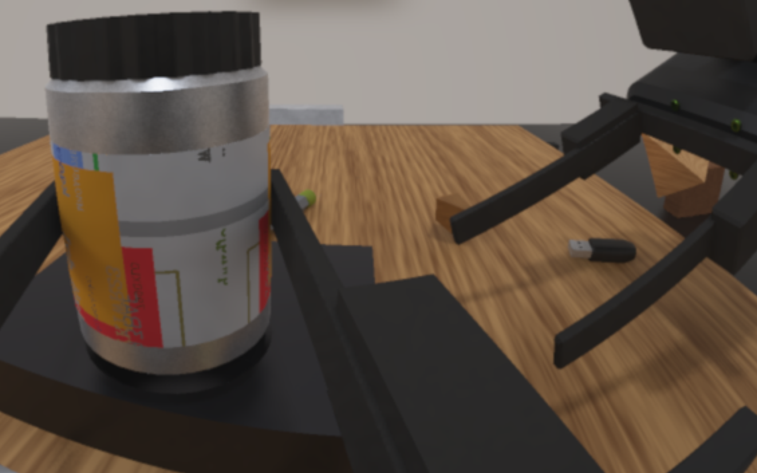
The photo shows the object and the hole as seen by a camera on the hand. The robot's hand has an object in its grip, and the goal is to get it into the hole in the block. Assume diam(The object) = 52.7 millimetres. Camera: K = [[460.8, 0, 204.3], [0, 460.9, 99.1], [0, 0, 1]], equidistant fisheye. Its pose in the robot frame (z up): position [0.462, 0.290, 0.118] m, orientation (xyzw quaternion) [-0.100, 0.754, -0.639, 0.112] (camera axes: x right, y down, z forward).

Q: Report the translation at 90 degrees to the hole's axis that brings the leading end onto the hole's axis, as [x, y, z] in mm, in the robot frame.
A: [3.1, -8.6, 0.0]
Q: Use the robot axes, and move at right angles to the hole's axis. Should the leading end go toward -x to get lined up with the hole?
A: No
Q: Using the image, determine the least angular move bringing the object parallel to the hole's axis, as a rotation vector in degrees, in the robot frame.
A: [0, -1, 0]
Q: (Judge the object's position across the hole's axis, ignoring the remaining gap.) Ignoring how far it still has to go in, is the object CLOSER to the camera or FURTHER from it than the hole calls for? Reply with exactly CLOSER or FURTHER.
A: CLOSER
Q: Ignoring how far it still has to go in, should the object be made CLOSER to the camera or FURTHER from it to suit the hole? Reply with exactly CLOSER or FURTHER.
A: FURTHER
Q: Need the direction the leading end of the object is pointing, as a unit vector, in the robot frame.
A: [-0.01, 0.01, -1.00]
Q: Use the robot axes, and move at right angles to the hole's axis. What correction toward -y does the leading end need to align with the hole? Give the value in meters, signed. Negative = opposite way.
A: 0.009
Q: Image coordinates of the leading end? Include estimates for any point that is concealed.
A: (175,317)
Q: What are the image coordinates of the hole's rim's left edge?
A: (91,333)
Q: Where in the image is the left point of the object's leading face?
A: (89,322)
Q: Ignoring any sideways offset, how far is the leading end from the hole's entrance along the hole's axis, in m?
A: 0.011 m
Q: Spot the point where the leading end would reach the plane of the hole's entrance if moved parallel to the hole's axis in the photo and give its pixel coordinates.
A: (177,347)
